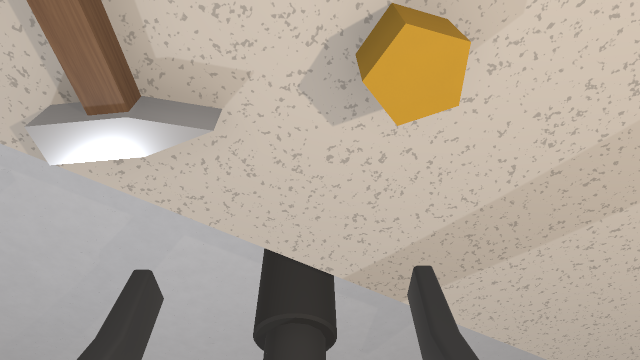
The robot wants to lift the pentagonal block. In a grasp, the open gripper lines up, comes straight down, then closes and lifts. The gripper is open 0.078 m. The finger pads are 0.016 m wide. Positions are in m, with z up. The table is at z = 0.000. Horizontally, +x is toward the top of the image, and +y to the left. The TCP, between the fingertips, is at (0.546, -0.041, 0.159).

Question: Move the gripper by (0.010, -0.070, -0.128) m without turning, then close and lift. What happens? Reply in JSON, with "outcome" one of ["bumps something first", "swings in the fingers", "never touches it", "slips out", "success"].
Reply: {"outcome": "success"}

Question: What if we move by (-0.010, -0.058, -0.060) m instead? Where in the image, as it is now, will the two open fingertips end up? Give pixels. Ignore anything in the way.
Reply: (336, 187) and (507, 185)

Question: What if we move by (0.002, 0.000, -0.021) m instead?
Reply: (176, 232) and (398, 229)

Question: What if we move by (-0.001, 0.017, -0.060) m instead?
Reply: (164, 172) and (344, 170)

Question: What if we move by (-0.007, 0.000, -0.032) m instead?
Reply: (189, 227) and (391, 224)

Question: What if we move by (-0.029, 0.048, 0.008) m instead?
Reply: (31, 359) and (261, 355)

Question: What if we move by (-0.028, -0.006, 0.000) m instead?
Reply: (195, 334) and (414, 330)

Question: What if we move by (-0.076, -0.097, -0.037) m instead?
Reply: (410, 313) and (561, 311)

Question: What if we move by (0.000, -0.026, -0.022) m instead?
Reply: (250, 232) and (468, 229)
